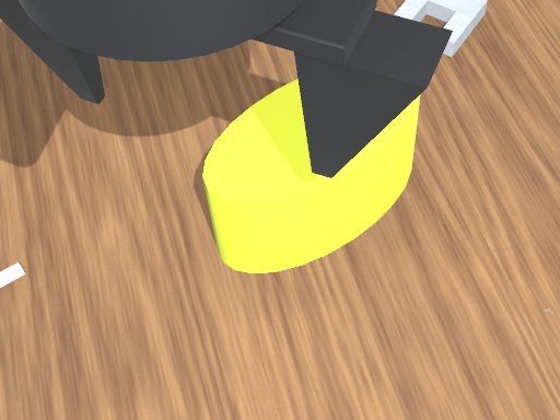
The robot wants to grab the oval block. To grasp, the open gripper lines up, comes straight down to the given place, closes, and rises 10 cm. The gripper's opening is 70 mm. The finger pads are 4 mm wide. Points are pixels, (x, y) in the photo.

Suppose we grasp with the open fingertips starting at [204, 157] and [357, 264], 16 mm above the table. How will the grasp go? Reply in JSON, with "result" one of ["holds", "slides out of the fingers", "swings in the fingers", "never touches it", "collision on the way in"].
{"result": "holds"}
